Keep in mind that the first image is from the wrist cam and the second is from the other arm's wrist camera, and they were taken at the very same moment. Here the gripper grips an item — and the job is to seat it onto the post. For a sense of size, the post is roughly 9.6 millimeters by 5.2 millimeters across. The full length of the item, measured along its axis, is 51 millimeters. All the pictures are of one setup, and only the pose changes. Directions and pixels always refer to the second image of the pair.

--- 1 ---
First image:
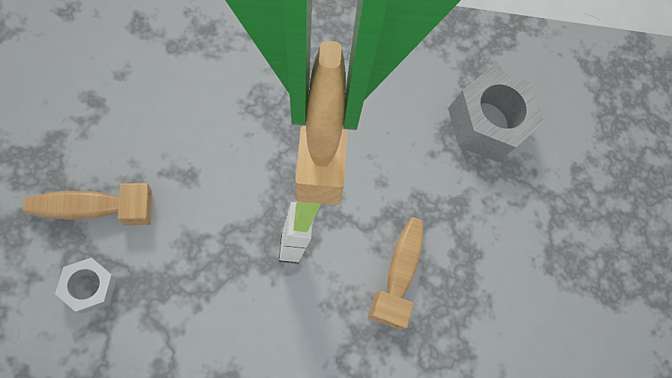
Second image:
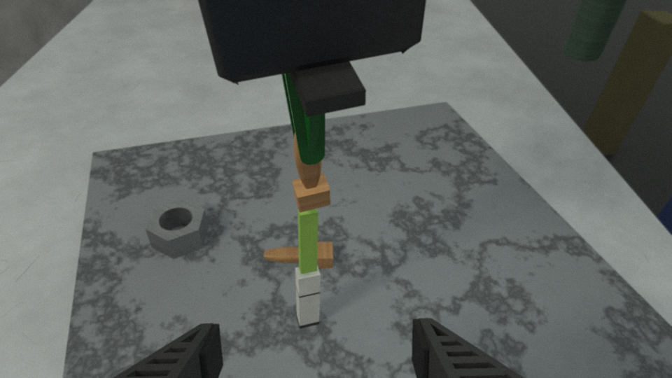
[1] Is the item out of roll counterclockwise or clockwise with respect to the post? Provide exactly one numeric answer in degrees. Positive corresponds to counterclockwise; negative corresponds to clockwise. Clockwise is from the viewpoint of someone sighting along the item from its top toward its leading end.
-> 0

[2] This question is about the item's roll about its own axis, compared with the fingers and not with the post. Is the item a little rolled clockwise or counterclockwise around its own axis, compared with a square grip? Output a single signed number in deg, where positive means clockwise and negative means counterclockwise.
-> 0

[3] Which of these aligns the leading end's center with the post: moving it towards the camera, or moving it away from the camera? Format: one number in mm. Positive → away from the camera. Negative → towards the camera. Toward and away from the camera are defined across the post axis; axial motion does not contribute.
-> 0
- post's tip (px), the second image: (307, 208)

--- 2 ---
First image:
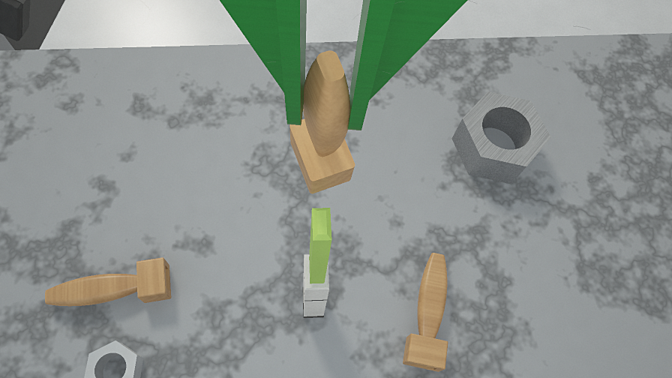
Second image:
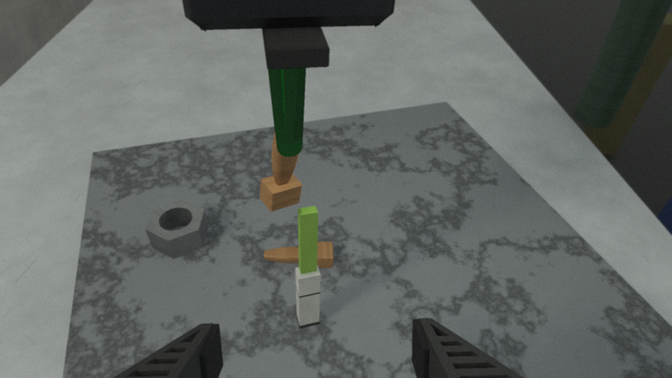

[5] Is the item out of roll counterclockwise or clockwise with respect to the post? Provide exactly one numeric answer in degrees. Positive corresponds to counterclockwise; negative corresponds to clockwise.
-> 19

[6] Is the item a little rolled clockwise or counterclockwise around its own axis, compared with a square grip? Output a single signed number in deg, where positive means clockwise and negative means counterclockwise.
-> -25

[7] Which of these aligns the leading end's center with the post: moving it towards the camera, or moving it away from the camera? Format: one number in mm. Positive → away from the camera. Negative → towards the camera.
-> 3
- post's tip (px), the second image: (307, 208)

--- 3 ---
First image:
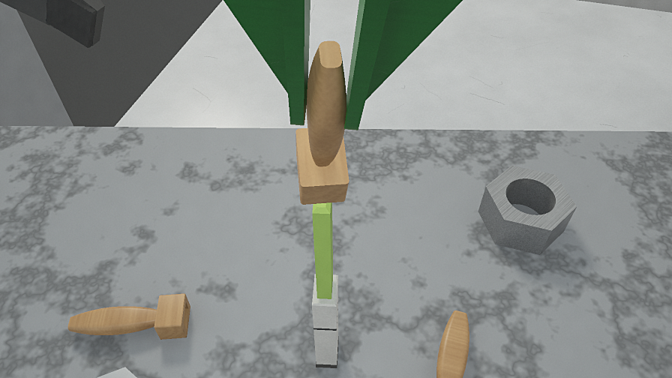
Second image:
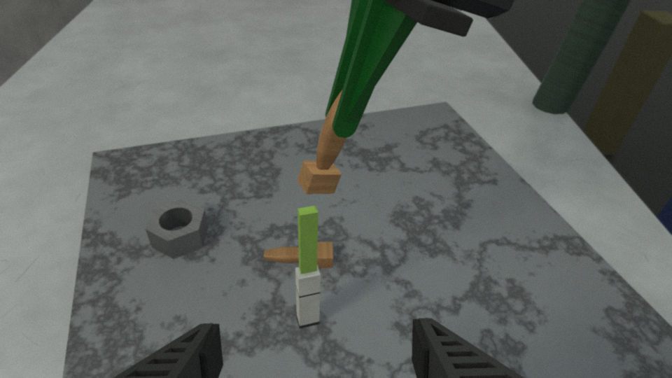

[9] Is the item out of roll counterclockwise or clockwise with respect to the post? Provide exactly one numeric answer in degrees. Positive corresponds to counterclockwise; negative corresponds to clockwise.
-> 10

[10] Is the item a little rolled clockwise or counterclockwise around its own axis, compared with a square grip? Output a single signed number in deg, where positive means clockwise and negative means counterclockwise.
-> -10

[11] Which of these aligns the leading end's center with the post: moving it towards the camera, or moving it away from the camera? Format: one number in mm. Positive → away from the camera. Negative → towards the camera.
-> -1
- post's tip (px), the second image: (307, 208)
